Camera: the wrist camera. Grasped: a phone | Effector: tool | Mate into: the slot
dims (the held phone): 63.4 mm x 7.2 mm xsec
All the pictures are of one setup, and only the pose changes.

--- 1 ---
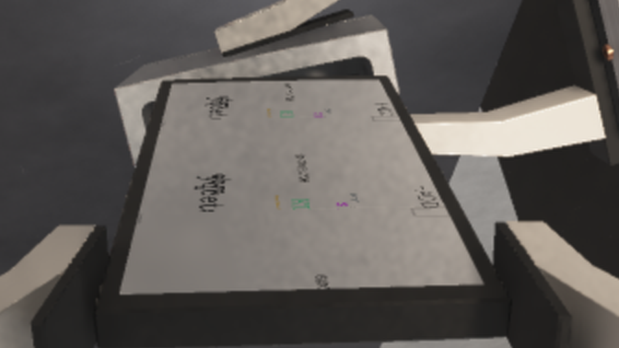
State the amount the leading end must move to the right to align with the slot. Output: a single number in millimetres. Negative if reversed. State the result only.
-5
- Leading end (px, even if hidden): (275, 88)
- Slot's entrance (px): (257, 97)
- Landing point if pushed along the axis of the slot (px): (276, 84)

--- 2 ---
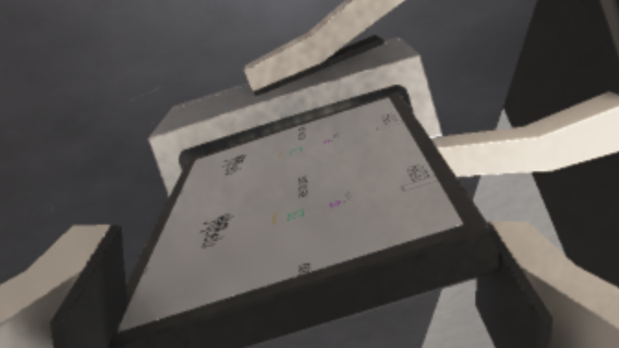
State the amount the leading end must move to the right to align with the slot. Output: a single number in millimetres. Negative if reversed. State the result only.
0
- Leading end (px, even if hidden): (295, 136)
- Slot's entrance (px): (295, 135)
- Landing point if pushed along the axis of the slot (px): (295, 136)

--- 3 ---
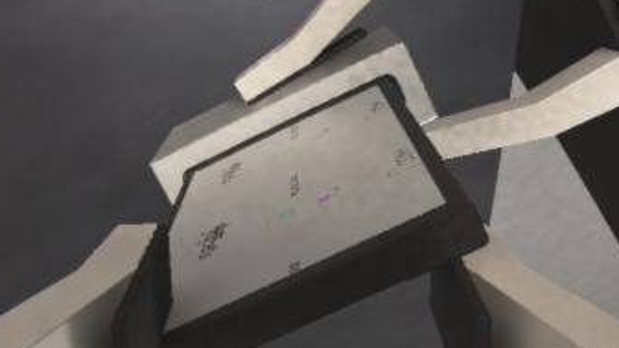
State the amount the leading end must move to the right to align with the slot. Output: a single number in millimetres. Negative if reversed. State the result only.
1
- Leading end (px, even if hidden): (290, 136)
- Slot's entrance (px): (292, 139)
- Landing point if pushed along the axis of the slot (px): (290, 136)
